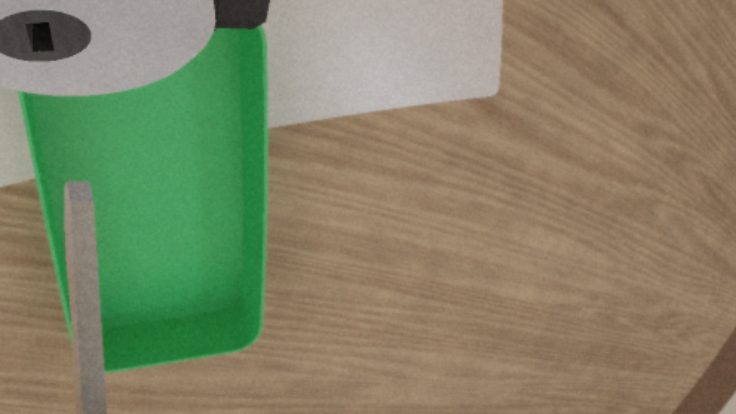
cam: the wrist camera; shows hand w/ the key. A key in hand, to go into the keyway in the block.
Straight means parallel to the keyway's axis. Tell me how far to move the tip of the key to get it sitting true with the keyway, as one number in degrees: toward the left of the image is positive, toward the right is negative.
-2°
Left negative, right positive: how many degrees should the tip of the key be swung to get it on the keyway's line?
2°
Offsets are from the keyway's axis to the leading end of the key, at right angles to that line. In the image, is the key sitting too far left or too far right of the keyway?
Right
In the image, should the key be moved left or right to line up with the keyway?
Left
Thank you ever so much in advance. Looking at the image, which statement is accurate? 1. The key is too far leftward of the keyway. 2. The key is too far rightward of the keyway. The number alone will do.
2
